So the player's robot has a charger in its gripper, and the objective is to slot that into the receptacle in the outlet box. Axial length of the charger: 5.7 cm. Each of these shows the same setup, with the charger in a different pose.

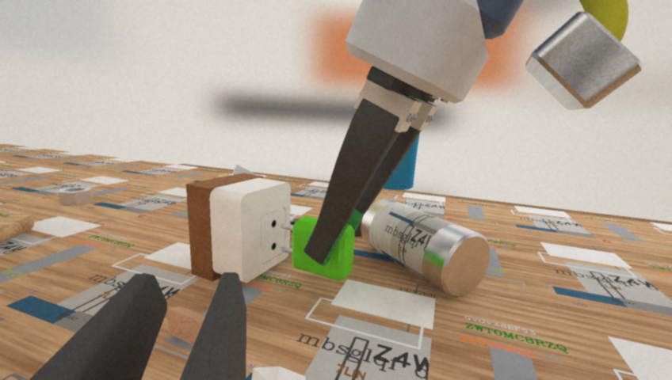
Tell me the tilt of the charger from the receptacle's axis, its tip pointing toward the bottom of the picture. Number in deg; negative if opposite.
0

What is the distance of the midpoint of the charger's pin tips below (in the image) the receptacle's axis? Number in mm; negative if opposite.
0

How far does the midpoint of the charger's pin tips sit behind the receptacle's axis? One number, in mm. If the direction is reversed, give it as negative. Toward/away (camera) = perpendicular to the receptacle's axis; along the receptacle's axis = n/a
0

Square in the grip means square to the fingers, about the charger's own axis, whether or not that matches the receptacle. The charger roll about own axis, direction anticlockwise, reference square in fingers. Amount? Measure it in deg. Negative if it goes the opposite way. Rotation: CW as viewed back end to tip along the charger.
0

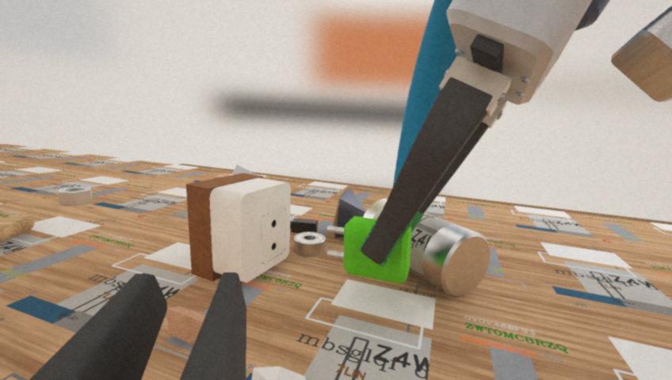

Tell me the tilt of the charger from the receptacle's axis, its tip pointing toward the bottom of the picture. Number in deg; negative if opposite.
4

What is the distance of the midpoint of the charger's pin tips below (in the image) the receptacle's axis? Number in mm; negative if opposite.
-5

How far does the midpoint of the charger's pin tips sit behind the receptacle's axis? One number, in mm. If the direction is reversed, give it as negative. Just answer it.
-4

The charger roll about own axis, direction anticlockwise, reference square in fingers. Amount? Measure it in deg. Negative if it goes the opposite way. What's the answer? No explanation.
10

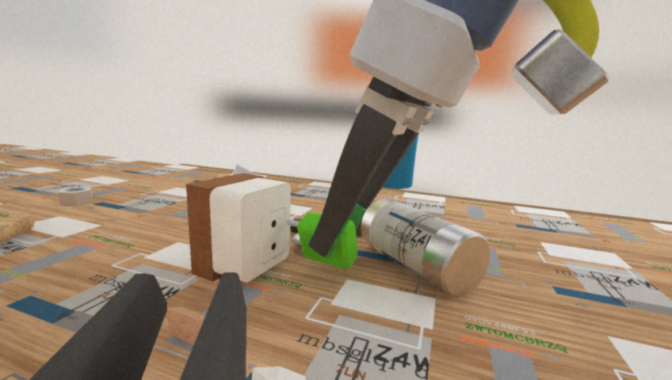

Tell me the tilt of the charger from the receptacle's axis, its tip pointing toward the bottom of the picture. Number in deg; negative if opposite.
0

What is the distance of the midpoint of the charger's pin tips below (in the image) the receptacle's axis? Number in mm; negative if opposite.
-6

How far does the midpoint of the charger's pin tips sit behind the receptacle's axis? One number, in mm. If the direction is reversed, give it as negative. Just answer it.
19

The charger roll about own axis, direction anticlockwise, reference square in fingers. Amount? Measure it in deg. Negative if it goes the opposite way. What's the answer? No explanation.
21

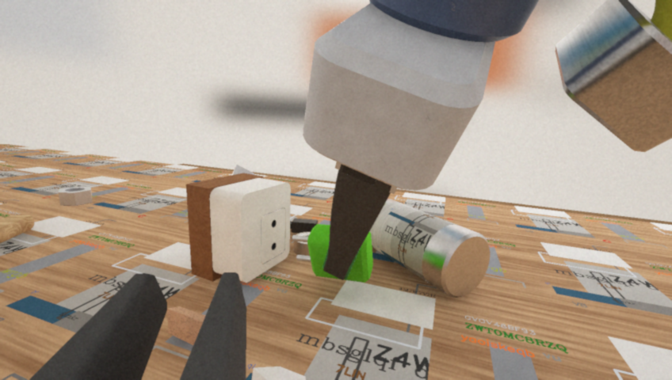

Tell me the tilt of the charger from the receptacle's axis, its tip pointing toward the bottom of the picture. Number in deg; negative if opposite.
8

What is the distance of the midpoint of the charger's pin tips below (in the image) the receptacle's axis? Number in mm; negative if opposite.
5

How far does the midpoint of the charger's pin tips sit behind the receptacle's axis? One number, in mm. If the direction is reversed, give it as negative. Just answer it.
-1

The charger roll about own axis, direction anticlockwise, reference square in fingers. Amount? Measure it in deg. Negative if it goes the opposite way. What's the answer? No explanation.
-9

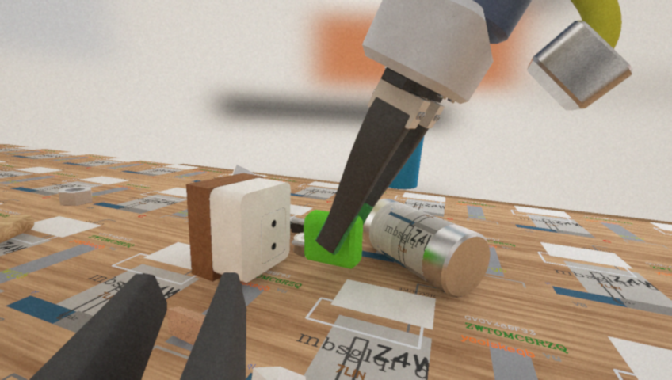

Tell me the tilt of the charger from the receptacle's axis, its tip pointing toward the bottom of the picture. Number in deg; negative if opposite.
3

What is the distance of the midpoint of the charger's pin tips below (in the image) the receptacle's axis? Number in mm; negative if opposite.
-7

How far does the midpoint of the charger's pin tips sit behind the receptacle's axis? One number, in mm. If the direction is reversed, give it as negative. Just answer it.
13

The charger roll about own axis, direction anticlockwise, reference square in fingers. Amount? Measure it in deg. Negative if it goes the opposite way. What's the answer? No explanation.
0

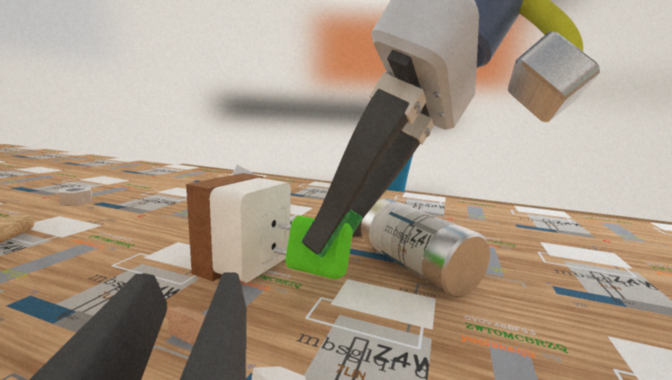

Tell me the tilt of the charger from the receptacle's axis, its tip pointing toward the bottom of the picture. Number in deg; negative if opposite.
2

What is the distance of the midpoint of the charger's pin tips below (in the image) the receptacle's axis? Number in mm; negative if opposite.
1

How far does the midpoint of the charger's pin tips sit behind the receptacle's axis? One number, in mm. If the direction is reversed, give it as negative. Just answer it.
-5

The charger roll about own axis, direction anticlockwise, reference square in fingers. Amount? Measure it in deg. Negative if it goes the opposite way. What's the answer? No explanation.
0

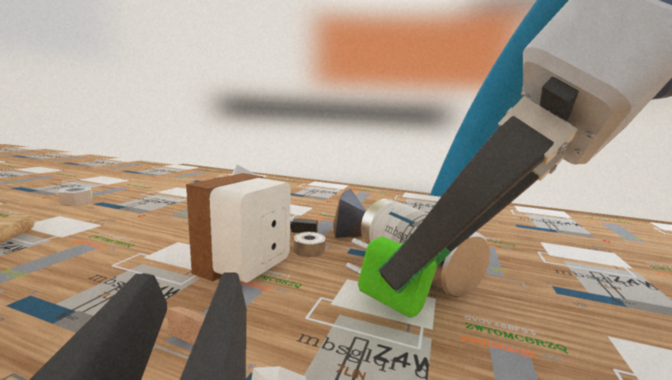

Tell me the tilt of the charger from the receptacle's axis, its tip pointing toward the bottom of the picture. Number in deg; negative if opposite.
-11

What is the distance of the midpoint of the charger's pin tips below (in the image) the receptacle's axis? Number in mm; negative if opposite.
-1

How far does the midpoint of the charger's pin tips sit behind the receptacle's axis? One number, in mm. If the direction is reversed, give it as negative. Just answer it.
2

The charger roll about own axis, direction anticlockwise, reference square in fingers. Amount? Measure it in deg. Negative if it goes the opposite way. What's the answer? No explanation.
12
